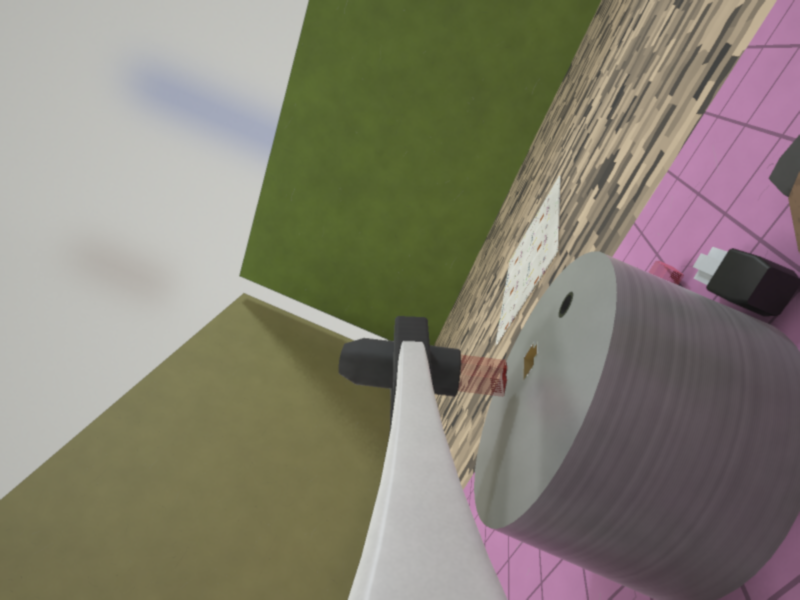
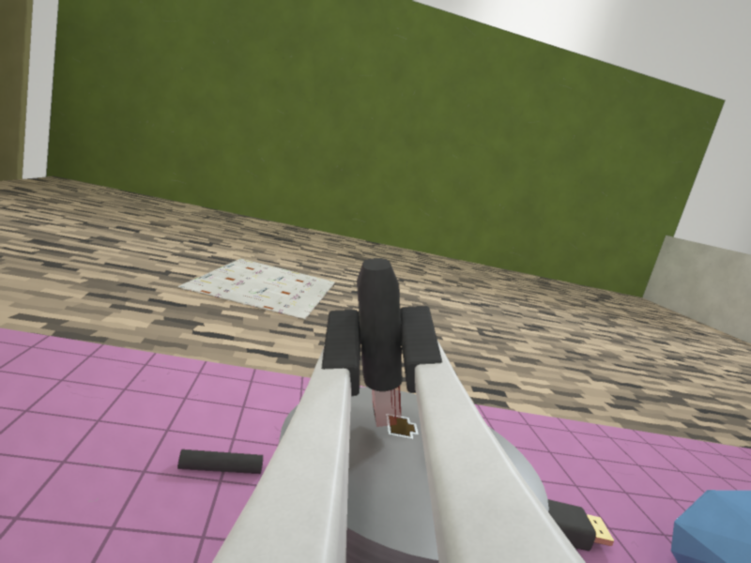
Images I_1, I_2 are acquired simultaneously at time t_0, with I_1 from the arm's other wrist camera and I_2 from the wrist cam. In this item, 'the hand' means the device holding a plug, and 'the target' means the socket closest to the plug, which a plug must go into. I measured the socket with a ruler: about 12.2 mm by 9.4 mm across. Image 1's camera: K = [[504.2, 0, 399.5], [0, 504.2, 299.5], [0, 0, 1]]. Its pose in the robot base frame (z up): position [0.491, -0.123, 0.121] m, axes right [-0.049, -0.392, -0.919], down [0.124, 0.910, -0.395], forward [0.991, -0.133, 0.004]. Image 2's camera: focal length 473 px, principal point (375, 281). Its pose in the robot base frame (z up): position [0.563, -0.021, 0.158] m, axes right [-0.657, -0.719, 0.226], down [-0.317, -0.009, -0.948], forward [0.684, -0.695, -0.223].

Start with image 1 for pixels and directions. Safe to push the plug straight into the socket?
Not yet. Tilt the plug's back end 16.6 degrees up in the image and 4.2 degrees toward the camera, pivoting on its tip. Twist it 5.1 degrees clockwise, as seen from its back end. Shift the plug 8 mm up in the image. Then push it straight in.
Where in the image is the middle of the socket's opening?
(528, 361)
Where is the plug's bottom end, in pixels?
(504, 378)
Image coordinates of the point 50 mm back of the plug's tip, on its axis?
(354, 359)
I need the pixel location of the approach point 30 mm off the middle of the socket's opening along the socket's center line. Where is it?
(444, 325)
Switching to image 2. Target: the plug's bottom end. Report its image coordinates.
(384, 415)
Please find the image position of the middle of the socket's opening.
(399, 425)
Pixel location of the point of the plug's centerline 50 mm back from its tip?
(377, 276)
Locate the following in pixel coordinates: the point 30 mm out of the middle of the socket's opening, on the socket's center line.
(420, 347)
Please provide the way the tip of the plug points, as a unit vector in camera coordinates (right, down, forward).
[0.05, 0.94, 0.34]
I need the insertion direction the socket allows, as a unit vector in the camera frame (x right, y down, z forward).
[-0.23, 0.95, 0.22]
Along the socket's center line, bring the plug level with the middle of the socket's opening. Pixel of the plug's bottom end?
(380, 429)
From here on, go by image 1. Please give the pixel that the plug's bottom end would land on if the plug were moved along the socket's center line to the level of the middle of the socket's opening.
(518, 384)
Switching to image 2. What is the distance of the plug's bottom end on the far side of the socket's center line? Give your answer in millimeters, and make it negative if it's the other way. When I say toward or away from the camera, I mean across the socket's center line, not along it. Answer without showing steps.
-6
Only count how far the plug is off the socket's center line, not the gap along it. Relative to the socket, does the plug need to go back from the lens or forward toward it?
Back from the lens, 6 mm.
